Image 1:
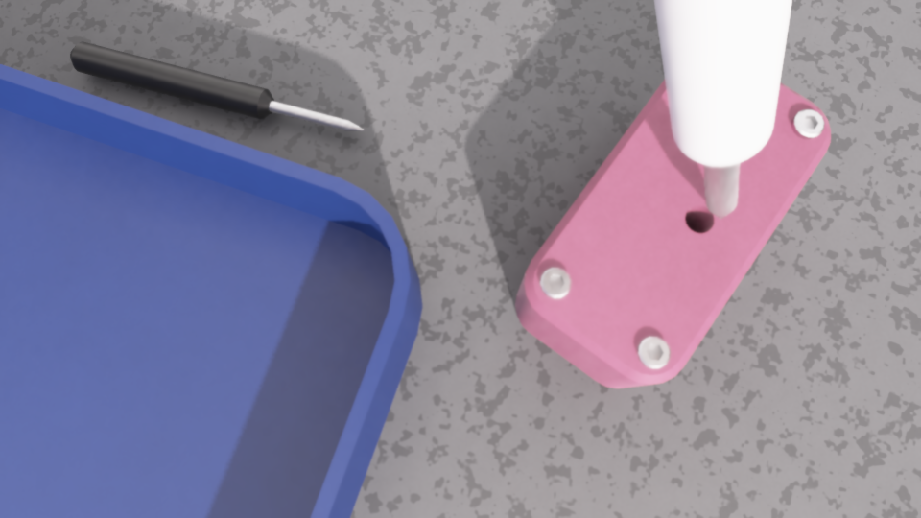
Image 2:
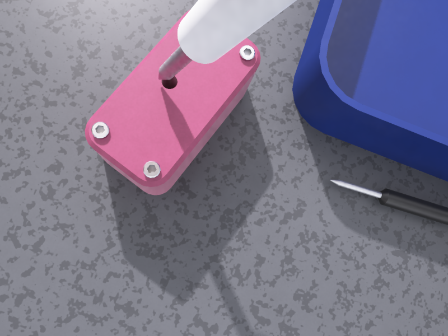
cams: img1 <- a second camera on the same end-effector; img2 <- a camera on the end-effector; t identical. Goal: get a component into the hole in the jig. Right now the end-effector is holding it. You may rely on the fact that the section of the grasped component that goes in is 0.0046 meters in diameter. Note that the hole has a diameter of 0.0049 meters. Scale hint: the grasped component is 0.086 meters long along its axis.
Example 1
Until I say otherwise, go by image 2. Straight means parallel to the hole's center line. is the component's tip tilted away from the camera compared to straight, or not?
yes
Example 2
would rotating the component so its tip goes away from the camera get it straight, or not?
no
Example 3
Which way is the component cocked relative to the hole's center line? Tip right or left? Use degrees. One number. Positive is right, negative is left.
-19
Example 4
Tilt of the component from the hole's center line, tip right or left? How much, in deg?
left, 19°
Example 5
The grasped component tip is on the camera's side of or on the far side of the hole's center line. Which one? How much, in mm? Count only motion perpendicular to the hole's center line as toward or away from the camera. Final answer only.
far side, 0.4 mm
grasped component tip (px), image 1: [721, 217]
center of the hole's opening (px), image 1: [699, 219]
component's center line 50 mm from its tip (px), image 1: [721, 37]
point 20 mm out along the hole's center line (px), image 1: [748, 179]
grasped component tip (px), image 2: [159, 78]
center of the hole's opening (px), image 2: [169, 81]
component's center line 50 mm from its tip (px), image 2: [239, 2]
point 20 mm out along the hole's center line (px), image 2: [168, 49]
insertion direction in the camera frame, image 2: [-0.13, 0.17, 0.98]
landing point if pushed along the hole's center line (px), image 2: [159, 80]
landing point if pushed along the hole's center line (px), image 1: [717, 219]
